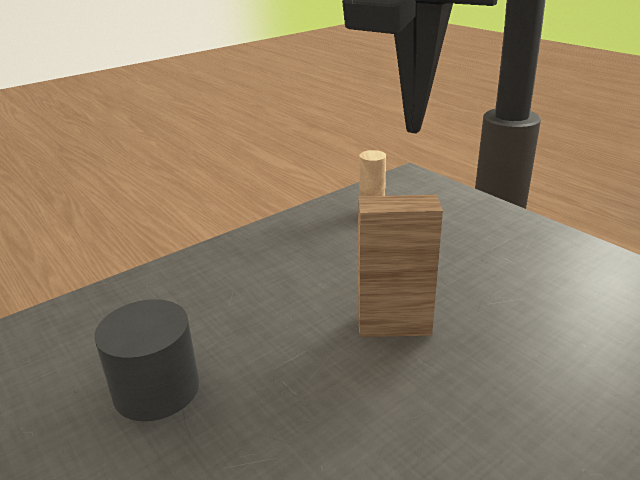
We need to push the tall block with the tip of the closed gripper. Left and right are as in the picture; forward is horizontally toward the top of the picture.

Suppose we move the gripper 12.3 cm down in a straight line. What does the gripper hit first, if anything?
Nothing
